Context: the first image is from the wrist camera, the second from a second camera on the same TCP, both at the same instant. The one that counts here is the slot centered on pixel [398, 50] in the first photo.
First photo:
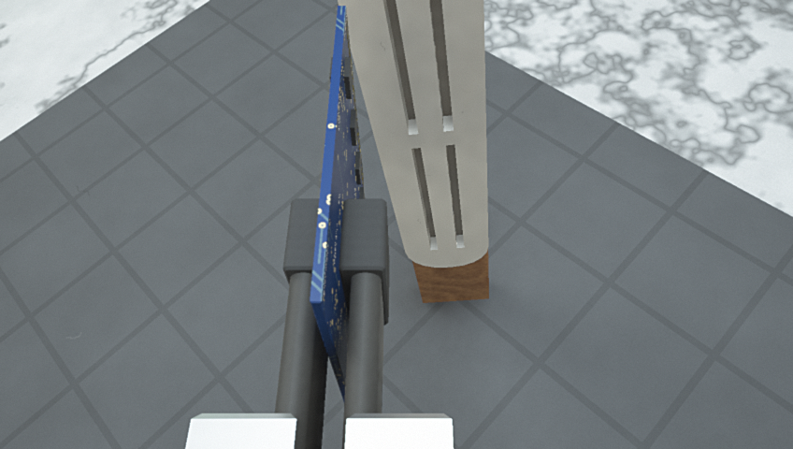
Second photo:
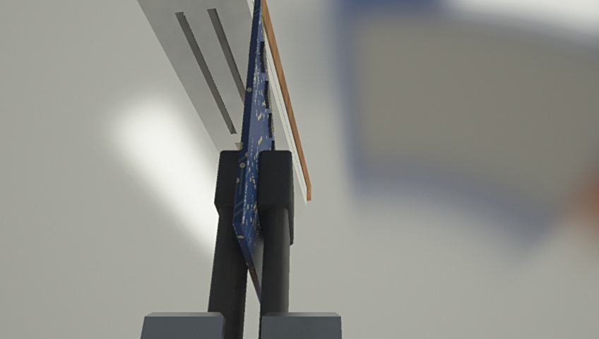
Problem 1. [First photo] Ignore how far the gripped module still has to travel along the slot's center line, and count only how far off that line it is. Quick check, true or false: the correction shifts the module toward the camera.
True

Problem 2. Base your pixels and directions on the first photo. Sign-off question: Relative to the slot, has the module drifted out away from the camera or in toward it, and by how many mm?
Out away from the camera, 10.6 mm

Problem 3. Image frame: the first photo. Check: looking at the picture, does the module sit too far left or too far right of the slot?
Too far left

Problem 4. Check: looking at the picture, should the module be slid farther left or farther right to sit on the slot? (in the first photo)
Farther right

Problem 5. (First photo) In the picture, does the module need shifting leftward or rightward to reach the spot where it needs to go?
It needs shifting rightward.

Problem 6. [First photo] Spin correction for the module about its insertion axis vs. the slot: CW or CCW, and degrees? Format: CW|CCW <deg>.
CCW 7.5
